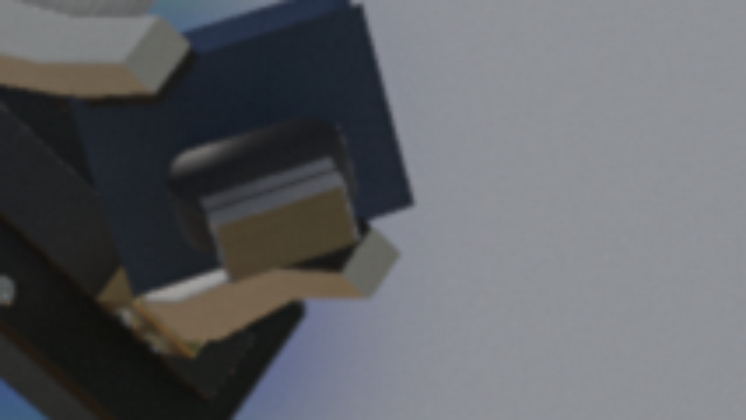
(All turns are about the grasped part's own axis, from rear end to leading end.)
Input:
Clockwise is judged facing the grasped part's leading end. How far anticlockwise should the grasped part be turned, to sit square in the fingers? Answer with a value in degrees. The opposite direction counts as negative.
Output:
27

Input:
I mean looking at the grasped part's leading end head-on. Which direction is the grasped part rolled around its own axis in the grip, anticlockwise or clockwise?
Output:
Clockwise

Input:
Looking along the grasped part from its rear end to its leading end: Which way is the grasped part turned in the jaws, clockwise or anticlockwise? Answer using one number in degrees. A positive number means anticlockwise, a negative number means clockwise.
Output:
27

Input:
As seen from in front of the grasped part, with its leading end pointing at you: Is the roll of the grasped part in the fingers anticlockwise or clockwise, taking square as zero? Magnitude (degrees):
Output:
27 degrees clockwise
